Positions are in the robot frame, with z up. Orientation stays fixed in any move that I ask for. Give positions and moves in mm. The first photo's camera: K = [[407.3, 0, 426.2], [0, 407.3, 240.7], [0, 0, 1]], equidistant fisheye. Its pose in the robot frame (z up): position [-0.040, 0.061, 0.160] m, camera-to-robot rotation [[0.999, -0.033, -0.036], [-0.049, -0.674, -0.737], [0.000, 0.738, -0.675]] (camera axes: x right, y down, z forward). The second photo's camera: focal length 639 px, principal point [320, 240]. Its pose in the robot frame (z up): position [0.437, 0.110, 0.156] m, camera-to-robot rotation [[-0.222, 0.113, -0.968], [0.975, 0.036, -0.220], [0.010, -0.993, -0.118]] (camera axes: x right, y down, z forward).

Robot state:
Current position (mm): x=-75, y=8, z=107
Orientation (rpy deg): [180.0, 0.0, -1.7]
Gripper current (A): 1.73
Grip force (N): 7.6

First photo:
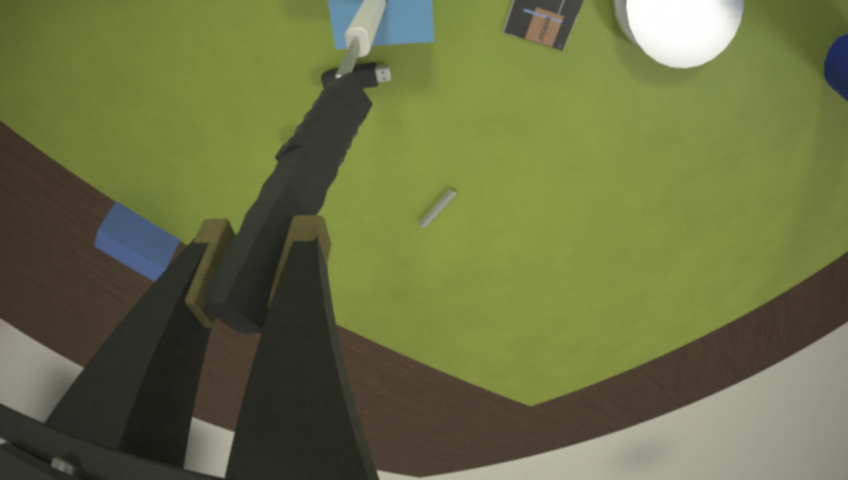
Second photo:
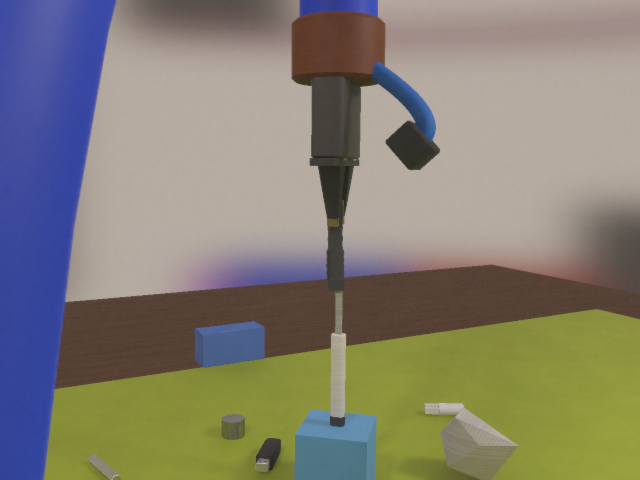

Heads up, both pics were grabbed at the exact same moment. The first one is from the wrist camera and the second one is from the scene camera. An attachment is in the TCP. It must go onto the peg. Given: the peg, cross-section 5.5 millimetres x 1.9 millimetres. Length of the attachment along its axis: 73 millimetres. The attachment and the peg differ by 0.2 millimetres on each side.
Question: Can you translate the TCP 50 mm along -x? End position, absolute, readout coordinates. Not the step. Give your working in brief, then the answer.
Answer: Now at x=-75, y=8, z=107
Move by x=-50, y=0, z=0
x: -75 - 50 = -125
y: 8 + 0 = 8
z: 107 + 0 = 107
Answer: x=-125, y=8, z=107
